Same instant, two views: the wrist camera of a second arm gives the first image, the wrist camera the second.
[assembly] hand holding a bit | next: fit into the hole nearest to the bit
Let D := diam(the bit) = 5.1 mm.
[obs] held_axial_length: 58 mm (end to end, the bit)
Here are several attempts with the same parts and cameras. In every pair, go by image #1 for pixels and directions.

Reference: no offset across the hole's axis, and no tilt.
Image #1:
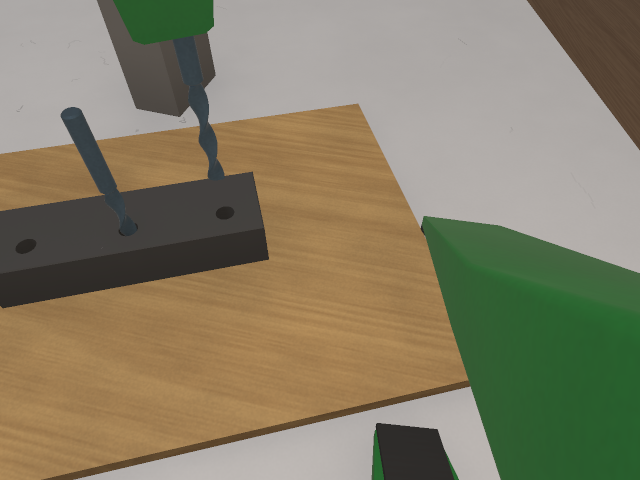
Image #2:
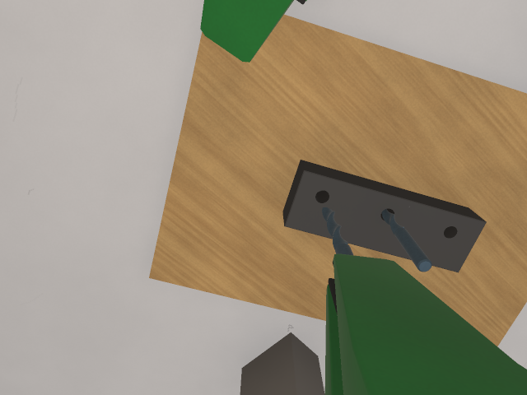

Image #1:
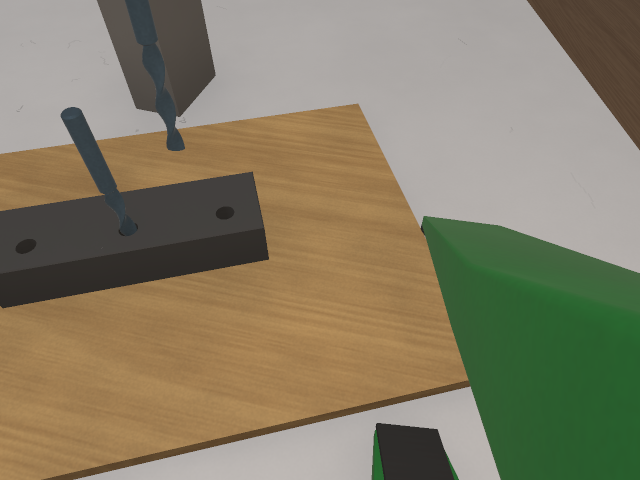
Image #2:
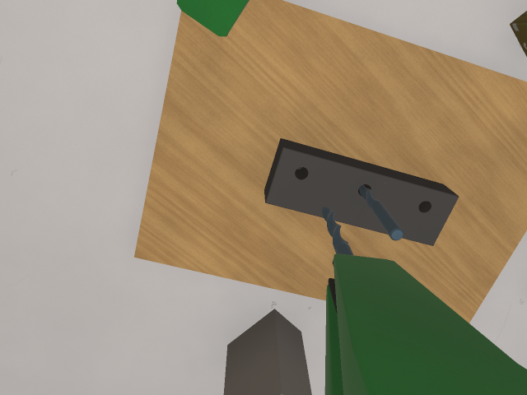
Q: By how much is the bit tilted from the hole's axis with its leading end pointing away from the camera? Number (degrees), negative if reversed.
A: 1
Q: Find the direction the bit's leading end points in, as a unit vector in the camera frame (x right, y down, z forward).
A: [-0.03, 0.63, 0.78]

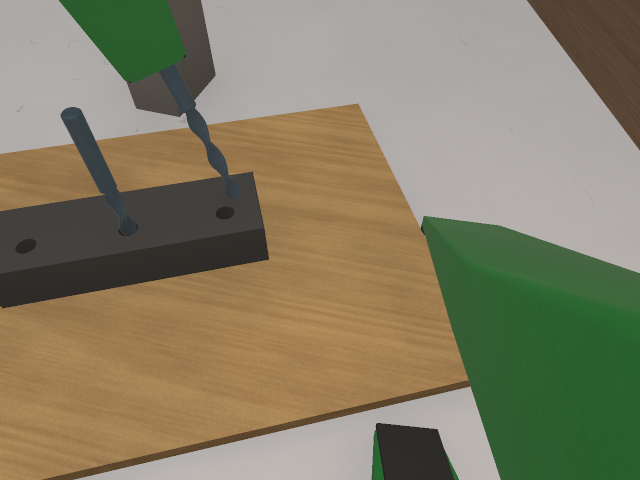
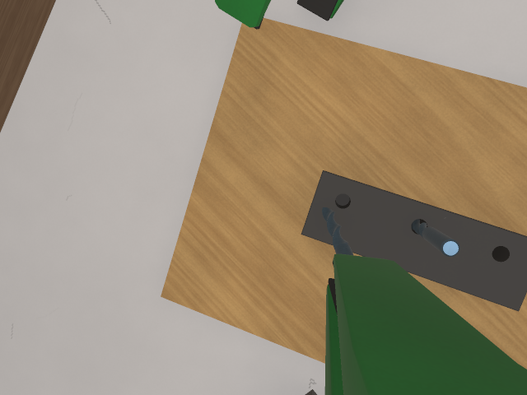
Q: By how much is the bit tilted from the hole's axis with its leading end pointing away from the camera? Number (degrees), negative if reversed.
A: -15
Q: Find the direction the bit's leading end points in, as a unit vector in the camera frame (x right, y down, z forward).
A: [0.32, 0.72, 0.61]

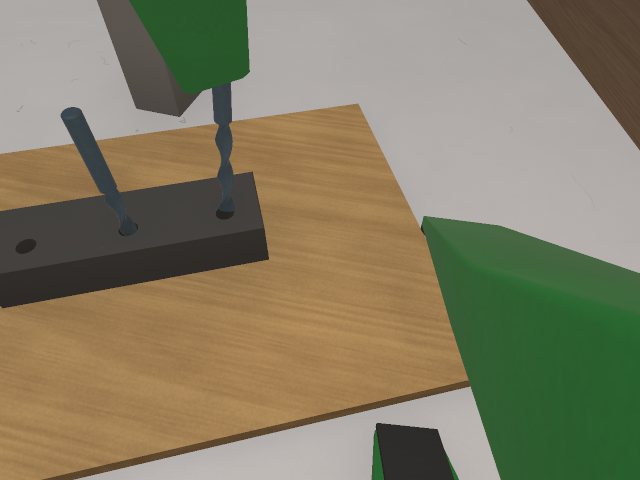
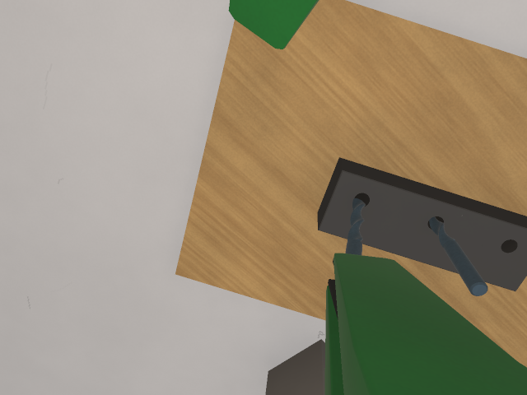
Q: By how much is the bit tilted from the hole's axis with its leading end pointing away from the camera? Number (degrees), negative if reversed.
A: -5
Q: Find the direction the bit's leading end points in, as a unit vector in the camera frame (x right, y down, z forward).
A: [-0.10, 0.72, 0.69]
